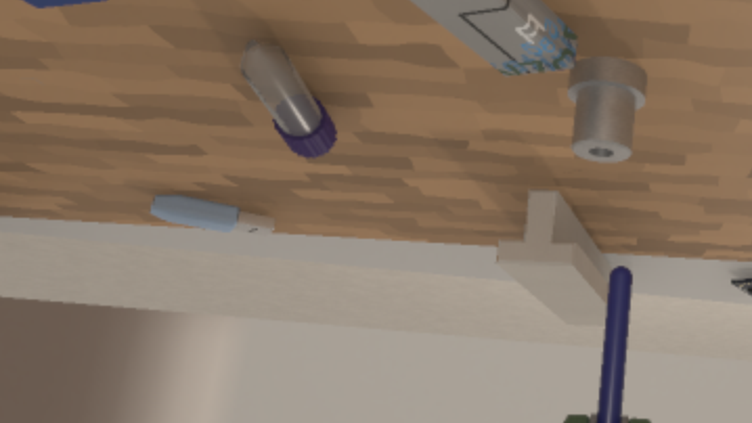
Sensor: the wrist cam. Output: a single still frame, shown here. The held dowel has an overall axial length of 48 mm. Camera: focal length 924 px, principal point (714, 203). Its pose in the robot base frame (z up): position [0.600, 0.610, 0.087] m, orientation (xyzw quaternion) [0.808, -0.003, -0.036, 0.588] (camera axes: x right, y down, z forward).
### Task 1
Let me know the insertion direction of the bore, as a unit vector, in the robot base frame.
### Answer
[0.00, 0.00, -1.00]

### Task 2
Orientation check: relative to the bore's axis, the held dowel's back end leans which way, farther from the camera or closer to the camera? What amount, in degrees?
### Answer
0.1 degrees closer

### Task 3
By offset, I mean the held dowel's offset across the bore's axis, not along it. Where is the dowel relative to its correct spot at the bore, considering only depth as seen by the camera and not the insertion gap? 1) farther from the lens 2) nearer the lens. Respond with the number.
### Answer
2

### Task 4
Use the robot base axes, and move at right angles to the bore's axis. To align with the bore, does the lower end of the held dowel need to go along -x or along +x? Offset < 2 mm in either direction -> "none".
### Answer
-x

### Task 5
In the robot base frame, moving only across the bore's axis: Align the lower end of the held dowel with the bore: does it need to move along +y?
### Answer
no
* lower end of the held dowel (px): (622, 266)
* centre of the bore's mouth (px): (601, 152)
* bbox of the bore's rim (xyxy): [588, 147, 613, 157]
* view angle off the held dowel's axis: 76.4 degrees
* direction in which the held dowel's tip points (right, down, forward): [0.05, -0.95, 0.31]
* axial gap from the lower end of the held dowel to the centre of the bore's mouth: 27.0 mm
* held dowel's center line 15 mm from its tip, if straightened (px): (615, 344)
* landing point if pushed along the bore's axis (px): (633, 135)
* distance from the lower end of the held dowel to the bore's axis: 13.2 mm
